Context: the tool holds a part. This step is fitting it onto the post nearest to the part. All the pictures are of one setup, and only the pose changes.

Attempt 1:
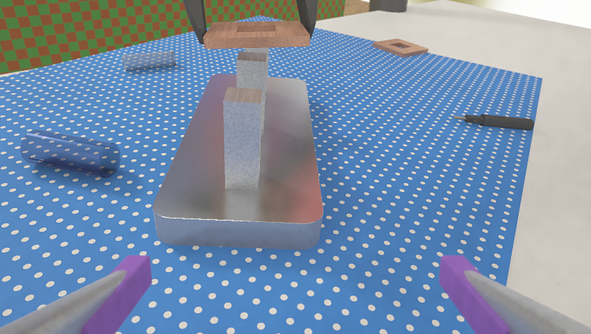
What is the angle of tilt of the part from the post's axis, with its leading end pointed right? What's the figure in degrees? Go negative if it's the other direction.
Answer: +4
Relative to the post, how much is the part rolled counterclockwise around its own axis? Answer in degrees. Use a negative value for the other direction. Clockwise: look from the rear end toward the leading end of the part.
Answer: +4
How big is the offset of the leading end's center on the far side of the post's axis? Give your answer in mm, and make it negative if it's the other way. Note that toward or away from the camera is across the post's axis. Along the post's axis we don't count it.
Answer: -4.9
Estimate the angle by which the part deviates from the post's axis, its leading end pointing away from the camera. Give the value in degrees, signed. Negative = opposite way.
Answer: -5
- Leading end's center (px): [257, 38]
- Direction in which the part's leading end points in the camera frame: [0.01, 0.88, 0.48]

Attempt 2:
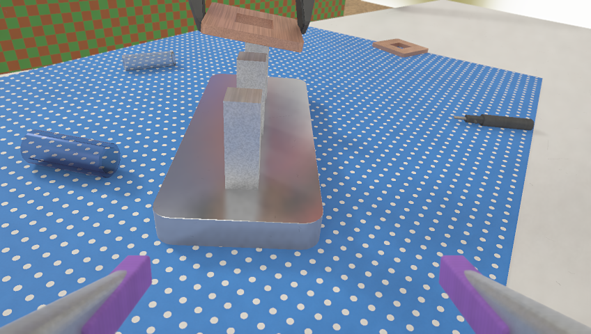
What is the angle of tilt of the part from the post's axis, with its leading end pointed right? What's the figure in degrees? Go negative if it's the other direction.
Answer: -8
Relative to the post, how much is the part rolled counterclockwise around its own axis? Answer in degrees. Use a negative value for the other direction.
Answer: +3
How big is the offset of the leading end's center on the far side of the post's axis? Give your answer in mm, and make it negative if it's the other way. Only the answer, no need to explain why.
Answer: +2.7
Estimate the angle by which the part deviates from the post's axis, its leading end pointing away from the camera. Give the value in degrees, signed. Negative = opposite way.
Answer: +1
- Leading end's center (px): [253, 30]
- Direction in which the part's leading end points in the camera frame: [-0.21, 0.82, 0.53]

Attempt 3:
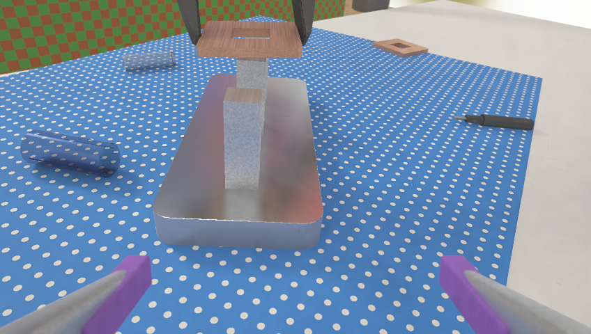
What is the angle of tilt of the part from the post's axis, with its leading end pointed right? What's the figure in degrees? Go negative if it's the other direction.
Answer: +3
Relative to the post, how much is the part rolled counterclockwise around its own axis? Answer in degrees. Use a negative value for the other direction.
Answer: +3
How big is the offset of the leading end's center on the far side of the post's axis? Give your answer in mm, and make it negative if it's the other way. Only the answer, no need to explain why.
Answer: -5.6
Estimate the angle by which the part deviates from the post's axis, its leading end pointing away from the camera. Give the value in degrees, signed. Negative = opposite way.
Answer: +1
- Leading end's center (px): [251, 42]
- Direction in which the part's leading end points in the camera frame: [-0.03, 0.83, 0.56]

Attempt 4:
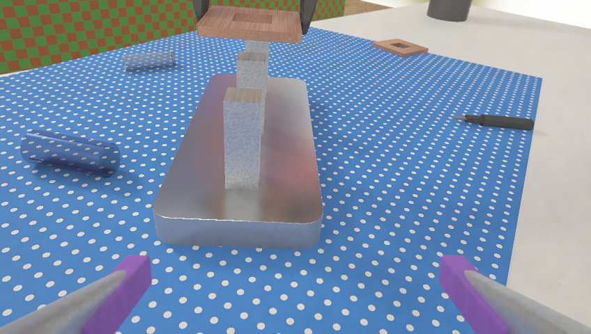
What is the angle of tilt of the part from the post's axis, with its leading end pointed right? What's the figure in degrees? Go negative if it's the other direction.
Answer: 0
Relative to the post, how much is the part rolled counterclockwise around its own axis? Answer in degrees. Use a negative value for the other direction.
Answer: 0
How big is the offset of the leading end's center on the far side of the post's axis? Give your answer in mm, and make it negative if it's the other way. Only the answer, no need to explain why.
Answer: 0.0
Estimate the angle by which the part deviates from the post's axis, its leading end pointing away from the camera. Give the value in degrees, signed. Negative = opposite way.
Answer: 0
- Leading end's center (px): [252, 27]
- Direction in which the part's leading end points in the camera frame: [-0.08, 0.84, 0.54]

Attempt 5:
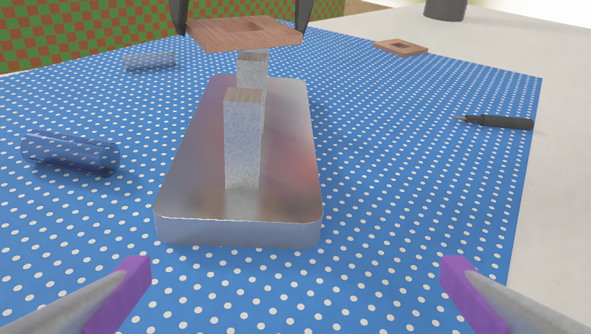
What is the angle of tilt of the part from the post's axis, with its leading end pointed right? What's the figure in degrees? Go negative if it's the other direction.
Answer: +3
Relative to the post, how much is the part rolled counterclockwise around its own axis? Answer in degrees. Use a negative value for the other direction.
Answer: +24
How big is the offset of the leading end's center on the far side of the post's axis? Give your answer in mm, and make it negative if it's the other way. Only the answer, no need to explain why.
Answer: -1.6
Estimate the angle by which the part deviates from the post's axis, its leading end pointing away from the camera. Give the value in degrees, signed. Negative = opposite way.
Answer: -1
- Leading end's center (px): [241, 36]
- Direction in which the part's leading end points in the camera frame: [-0.03, 0.85, 0.53]

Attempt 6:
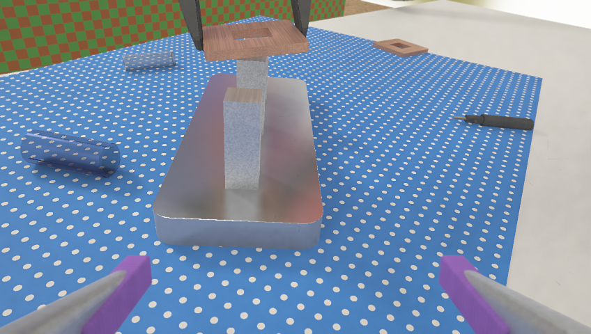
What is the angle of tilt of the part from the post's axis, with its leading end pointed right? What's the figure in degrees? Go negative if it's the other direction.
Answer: +6
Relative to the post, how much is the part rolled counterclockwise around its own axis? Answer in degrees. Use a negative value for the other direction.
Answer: +11
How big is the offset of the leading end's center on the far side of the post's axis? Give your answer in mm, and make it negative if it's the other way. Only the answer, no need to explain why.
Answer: -5.2
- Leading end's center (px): [252, 43]
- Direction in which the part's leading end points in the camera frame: [0.03, 0.84, 0.55]

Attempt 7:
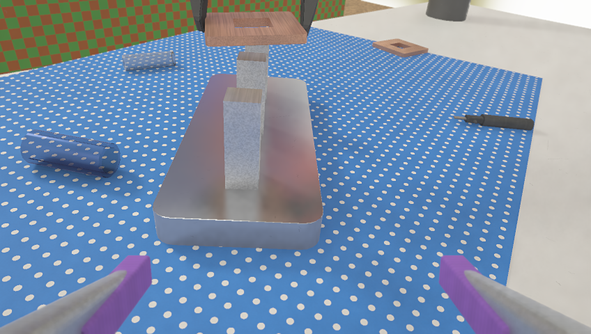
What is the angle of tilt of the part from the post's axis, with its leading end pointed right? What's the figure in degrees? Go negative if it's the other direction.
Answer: +3
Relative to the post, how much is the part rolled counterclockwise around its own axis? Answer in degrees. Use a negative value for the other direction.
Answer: +9
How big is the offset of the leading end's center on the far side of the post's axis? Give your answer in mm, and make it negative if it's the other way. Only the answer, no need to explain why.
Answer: +3.5
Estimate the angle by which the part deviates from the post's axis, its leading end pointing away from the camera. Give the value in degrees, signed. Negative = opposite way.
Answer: +1
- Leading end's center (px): [253, 31]
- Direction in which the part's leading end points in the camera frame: [-0.02, 0.83, 0.56]

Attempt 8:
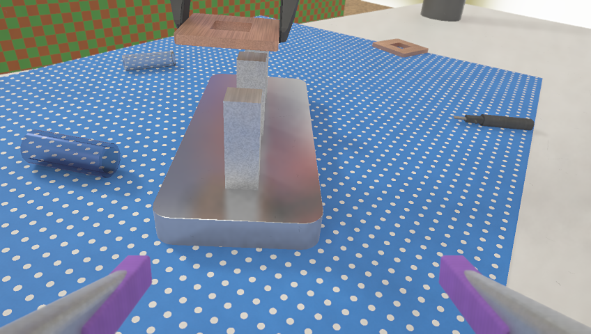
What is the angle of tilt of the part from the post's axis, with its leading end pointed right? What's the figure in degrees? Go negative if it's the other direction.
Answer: 0
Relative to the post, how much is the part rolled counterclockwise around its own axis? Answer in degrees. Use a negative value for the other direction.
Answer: 0
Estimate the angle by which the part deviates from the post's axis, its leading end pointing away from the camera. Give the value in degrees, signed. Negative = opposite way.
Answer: 0
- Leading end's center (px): [232, 35]
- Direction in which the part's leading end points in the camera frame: [-0.08, 0.84, 0.53]
